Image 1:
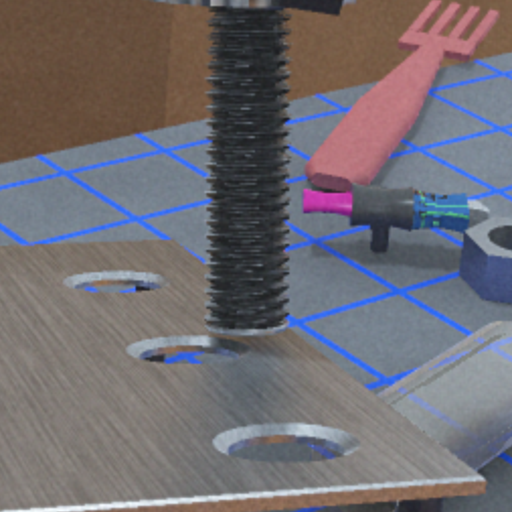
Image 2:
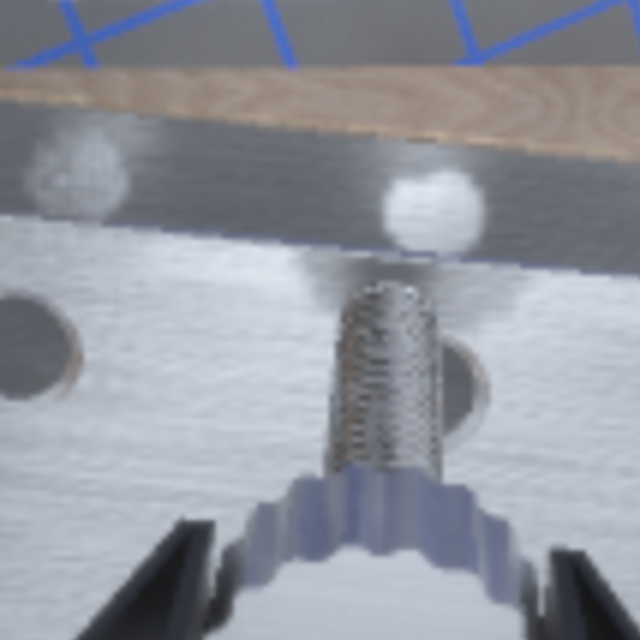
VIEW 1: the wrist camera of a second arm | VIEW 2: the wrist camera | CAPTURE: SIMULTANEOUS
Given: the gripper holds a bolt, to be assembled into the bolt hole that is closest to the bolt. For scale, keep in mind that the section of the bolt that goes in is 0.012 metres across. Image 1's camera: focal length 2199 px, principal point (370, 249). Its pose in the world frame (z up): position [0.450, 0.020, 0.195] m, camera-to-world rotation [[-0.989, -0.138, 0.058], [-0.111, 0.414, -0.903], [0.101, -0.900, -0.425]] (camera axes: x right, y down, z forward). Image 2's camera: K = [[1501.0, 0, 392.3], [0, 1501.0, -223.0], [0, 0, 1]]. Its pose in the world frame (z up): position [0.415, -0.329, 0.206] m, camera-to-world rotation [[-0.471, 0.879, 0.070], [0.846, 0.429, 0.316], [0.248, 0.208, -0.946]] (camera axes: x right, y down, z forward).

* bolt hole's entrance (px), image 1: (188, 349)
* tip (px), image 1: (246, 327)
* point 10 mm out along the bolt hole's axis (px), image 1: (189, 276)
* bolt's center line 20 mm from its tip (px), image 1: (248, 183)
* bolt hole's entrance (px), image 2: (419, 394)
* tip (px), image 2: (388, 327)
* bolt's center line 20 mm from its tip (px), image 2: (384, 434)
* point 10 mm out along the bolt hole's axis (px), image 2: (418, 447)
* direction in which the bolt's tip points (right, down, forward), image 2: [0.02, -0.19, 0.98]
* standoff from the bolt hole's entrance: 1.6 mm
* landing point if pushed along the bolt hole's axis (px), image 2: (389, 319)
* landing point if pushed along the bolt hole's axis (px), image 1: (246, 339)
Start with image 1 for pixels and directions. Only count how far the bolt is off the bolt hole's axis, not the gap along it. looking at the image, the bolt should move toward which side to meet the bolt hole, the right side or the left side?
the left side
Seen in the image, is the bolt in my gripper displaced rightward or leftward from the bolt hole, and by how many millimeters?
Rightward, 7.8 mm
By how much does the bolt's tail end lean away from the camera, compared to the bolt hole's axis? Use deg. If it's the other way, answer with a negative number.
0
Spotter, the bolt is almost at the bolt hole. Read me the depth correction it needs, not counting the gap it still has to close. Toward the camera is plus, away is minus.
+6.5 mm
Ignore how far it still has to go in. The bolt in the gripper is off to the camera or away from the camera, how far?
Away from the camera, 6.5 mm.
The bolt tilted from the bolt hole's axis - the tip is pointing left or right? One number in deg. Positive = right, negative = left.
0
